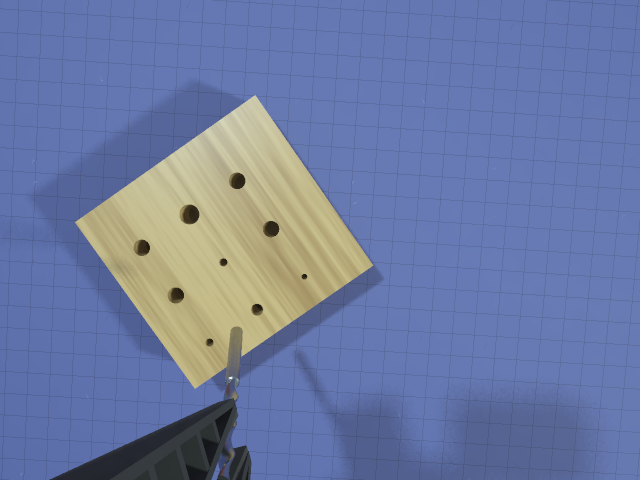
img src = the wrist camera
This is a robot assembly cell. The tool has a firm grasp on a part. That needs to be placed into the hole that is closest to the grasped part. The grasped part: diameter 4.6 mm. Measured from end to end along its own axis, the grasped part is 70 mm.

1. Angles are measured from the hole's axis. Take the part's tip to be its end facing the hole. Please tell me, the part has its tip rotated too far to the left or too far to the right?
Too far to the left.
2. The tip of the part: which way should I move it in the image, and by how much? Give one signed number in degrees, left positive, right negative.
-5.9°
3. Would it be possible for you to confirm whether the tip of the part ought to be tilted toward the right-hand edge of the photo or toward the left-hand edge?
It ought to be tilted toward the right-hand edge.
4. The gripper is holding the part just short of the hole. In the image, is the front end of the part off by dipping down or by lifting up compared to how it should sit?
up
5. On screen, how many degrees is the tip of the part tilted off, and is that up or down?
18.9°, up
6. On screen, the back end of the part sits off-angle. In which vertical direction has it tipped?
Down
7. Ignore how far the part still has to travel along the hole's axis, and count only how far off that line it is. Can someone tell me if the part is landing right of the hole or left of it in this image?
It's landing left of it.
